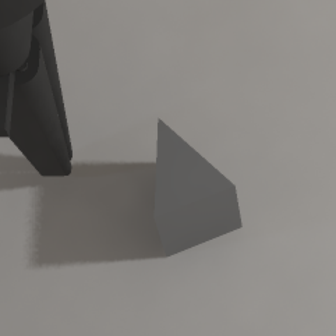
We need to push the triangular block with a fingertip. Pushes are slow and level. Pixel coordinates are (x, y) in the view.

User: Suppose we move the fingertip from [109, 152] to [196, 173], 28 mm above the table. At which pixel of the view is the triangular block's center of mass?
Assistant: [187, 194]

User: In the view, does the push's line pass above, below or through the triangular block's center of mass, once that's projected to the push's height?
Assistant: Above it

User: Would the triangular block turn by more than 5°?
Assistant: Yes
